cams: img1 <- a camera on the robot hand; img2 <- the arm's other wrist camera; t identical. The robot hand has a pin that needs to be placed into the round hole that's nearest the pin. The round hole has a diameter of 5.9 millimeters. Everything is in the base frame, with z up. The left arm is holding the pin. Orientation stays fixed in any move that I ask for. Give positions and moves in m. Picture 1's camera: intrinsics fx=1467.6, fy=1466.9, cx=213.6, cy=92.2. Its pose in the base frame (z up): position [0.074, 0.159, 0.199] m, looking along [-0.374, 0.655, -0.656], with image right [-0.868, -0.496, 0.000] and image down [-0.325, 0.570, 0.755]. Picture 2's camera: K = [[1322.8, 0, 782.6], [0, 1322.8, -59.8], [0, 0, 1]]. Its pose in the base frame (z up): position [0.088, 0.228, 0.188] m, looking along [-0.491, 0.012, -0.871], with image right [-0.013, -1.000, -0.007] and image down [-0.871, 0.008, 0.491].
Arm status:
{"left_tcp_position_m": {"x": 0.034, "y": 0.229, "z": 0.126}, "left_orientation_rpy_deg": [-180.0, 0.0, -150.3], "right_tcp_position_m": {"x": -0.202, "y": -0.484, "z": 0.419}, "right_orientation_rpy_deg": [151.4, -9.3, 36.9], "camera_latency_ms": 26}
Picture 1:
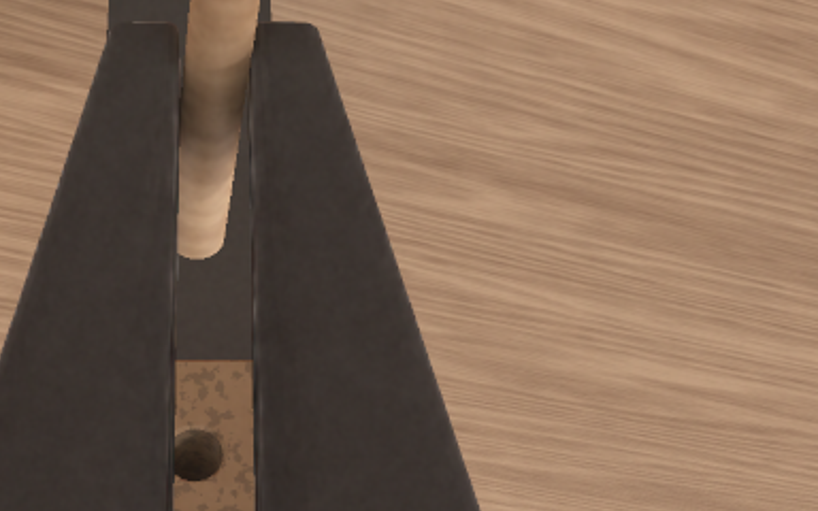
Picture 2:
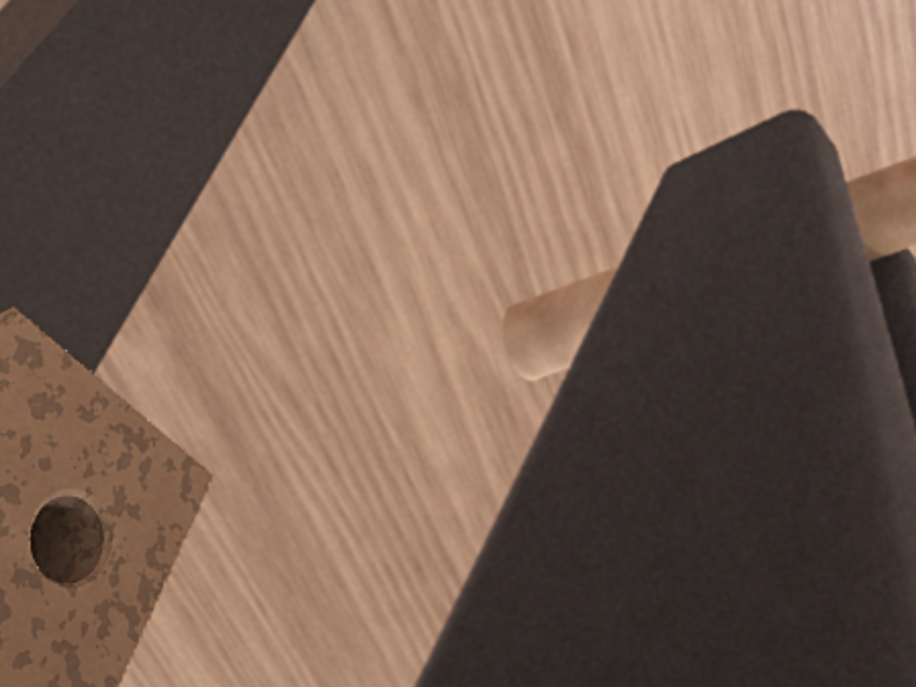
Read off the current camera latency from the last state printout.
26 ms

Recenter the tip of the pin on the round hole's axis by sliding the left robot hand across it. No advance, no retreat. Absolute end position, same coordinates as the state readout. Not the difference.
{"x": 0.034, "y": 0.229, "z": 0.126}
